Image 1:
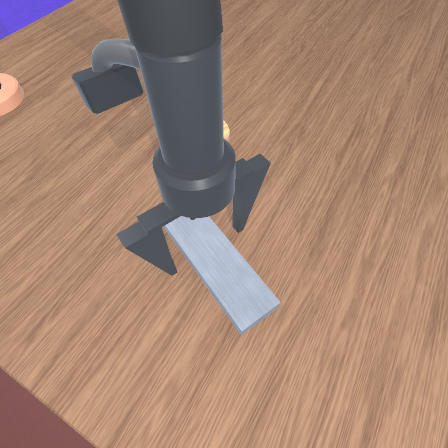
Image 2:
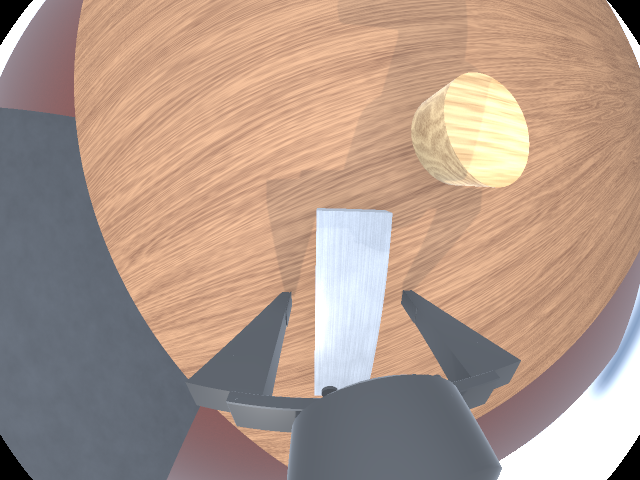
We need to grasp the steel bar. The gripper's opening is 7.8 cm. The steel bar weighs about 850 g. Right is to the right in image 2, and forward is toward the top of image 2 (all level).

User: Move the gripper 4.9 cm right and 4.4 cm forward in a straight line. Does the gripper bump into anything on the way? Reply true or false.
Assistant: true
